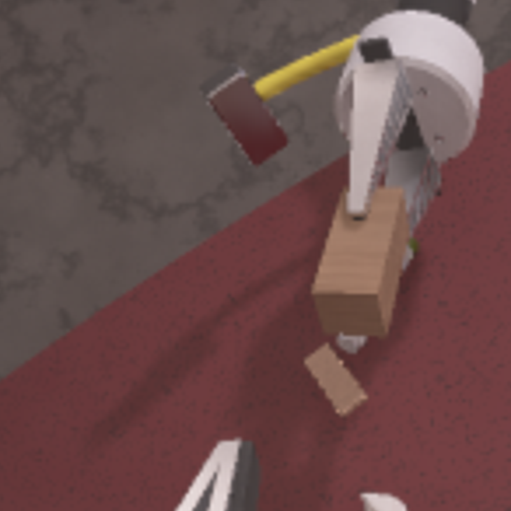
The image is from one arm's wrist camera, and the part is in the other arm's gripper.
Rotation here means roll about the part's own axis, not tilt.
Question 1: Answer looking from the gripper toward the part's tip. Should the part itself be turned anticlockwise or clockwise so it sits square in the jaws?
clockwise
